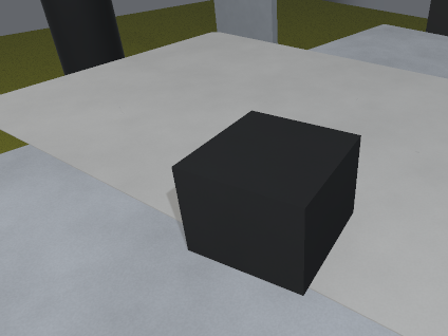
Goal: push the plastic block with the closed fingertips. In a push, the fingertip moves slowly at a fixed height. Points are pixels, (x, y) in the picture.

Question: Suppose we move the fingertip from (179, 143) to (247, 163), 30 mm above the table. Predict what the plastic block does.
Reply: It slides along with almost no turn.

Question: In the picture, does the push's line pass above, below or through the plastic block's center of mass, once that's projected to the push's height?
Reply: Through it

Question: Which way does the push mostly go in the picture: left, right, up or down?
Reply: right
